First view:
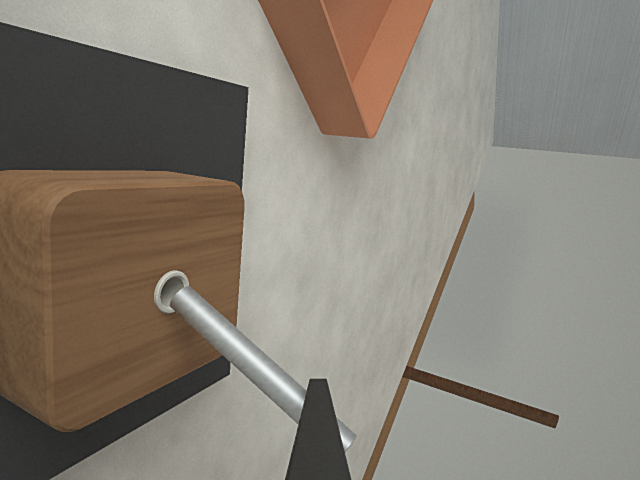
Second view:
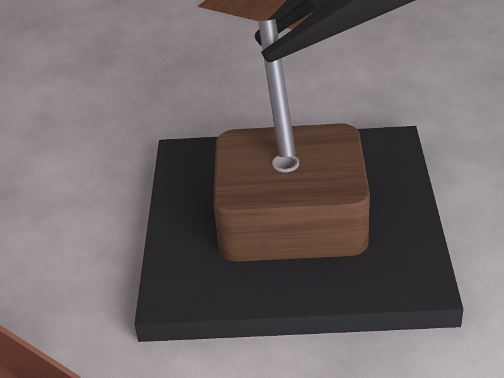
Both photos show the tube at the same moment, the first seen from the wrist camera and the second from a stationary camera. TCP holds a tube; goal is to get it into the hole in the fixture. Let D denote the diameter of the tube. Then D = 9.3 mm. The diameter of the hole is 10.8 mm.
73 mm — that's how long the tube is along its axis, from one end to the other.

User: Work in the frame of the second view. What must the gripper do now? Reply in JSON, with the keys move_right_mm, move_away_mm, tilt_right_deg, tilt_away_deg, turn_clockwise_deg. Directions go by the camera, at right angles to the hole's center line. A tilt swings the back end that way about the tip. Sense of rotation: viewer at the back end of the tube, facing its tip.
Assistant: {"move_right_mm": -1.2, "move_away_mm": -0.2, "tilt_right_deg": 6, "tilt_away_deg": -28, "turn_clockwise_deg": 0}
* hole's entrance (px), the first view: (174, 292)
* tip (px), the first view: (180, 296)
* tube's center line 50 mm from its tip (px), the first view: (290, 396)
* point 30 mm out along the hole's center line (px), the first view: (242, 315)
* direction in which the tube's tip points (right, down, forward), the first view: [-0.76, -0.61, 0.22]
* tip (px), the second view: (287, 155)
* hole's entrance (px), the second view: (285, 161)
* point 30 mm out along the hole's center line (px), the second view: (283, 116)
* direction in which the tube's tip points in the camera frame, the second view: [0.16, 0.97, 0.20]
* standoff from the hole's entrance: 4.3 mm
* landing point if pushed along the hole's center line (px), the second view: (287, 161)
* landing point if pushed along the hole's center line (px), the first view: (171, 293)
